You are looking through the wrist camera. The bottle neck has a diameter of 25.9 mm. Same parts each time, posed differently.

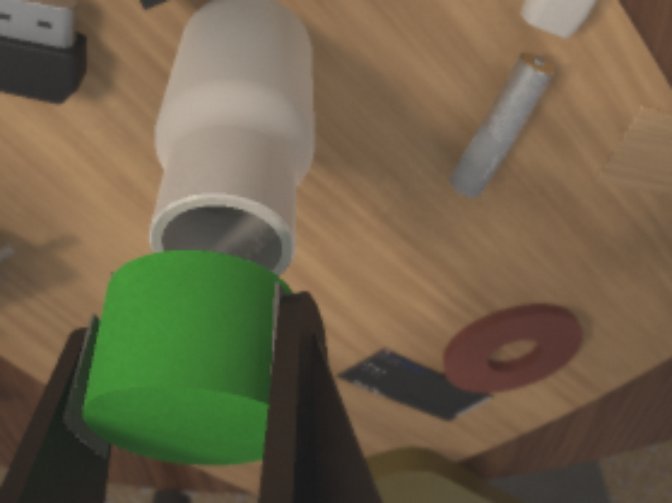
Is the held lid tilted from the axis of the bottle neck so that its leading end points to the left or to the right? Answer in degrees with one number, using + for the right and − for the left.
-2
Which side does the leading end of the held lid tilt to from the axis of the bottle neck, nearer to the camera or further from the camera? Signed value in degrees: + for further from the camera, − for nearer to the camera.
-5
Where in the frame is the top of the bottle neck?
[221, 247]
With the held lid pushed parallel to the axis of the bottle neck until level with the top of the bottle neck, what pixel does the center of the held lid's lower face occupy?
[208, 254]

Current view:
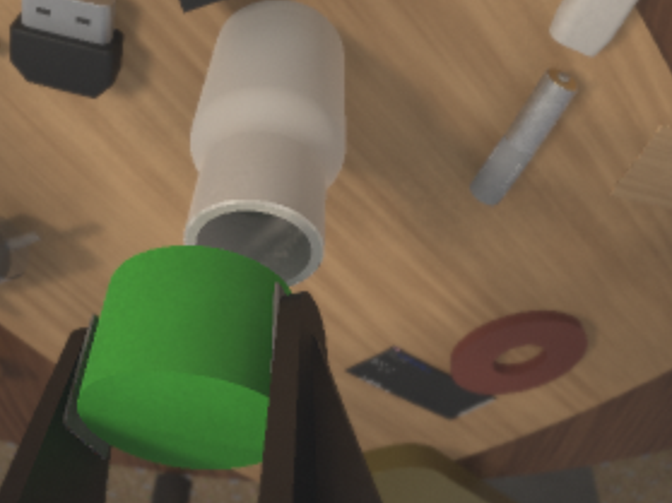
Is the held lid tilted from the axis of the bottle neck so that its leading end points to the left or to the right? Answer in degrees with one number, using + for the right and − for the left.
-3
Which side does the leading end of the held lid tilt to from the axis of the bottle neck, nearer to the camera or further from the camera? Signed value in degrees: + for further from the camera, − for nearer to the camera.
1
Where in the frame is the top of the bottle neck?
[253, 250]
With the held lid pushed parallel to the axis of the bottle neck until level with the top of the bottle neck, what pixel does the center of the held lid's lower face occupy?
[214, 239]

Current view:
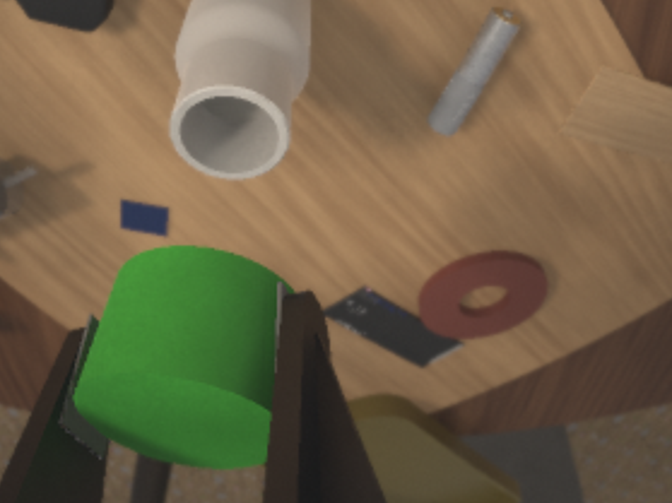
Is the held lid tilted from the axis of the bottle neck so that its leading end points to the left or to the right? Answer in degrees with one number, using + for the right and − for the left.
3
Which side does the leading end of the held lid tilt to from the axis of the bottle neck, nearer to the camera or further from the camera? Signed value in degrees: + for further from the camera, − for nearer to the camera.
-2
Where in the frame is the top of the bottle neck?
[229, 136]
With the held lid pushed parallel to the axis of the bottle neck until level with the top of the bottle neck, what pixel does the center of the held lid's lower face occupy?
[233, 144]
